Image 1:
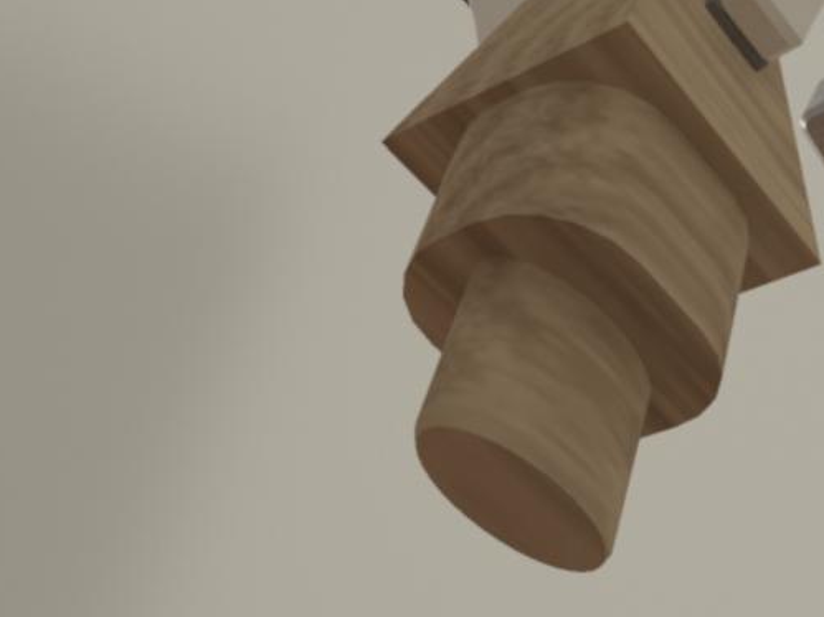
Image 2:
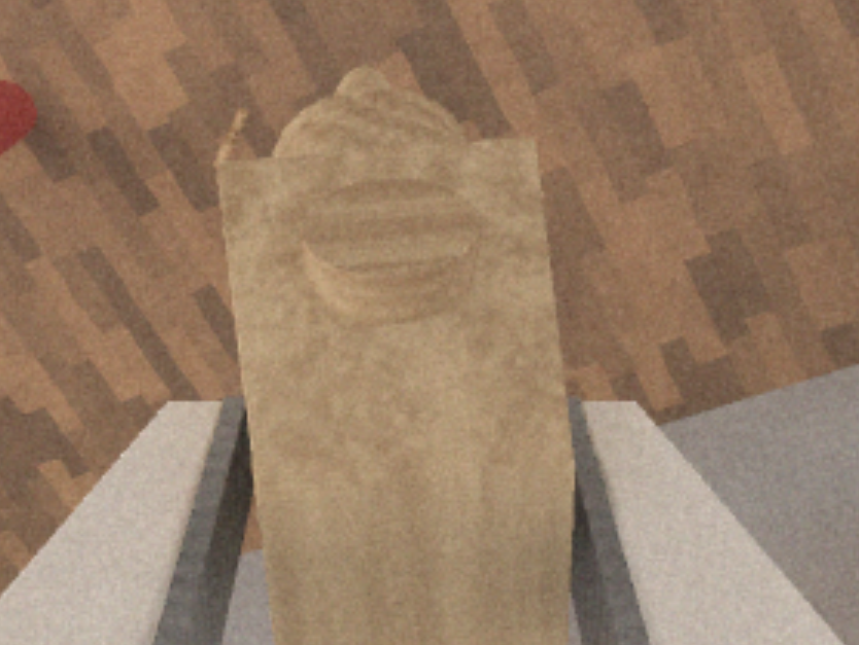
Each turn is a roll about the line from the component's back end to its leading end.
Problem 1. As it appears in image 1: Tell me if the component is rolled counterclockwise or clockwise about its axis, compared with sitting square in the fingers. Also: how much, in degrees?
Clockwise, 2°
